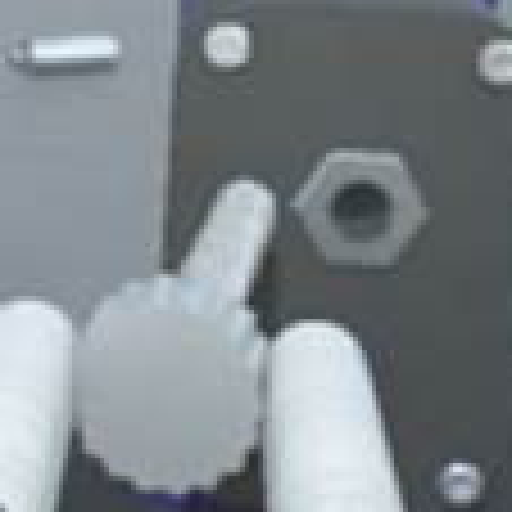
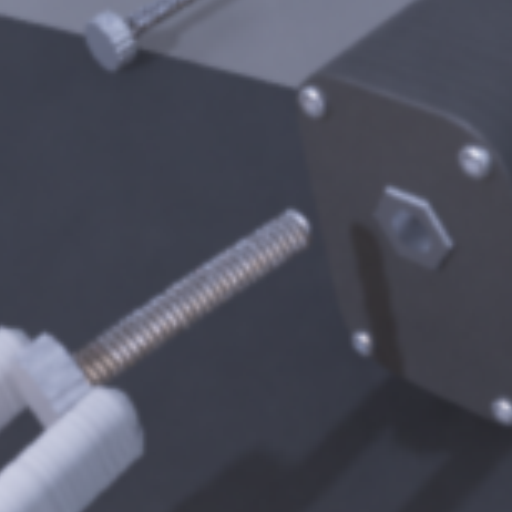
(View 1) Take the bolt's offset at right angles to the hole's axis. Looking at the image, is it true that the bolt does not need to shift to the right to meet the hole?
No
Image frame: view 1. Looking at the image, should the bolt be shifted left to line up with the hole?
No
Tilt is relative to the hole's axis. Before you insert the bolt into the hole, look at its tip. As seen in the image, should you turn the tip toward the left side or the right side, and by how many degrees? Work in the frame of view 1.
The left side, 9 degrees
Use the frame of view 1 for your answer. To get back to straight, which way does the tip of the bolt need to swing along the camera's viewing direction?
Toward the camera
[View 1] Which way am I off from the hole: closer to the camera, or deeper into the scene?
Closer to the camera.
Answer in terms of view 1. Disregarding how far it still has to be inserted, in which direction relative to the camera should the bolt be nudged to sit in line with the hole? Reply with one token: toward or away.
away
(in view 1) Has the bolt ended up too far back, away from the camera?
No
